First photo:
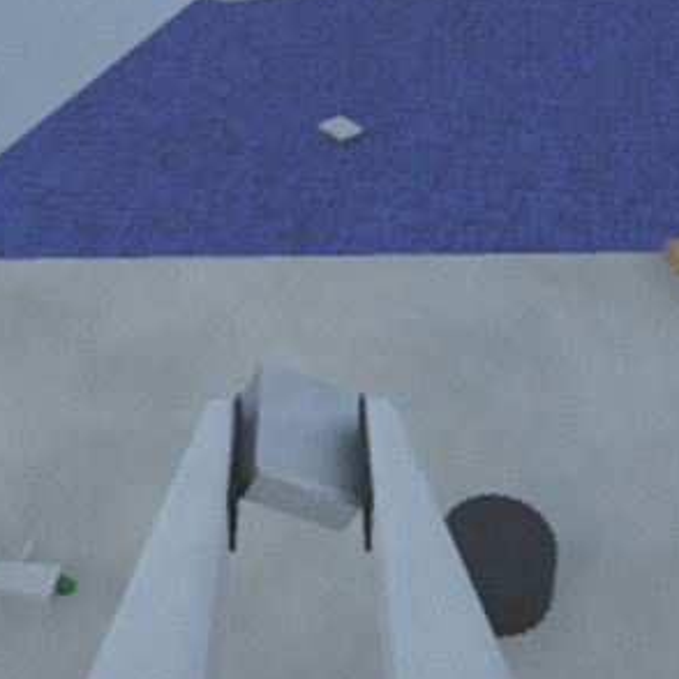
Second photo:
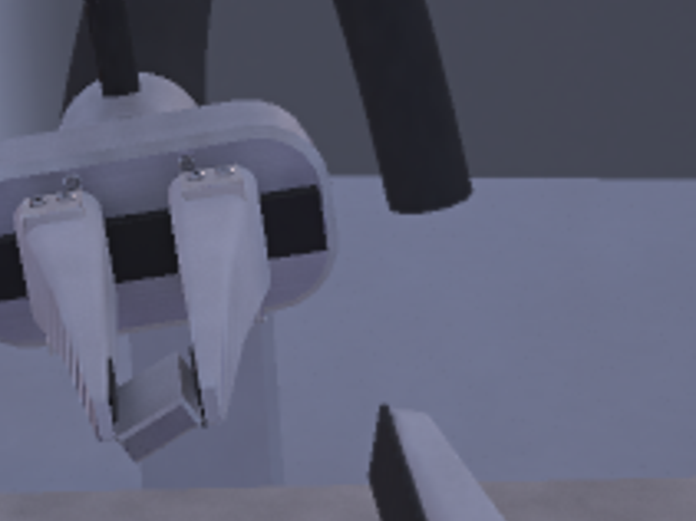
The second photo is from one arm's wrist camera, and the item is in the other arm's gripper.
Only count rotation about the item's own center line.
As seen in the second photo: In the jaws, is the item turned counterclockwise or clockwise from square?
Counterclockwise
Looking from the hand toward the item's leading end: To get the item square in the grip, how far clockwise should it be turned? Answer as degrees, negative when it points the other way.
-25
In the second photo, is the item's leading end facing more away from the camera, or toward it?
Toward
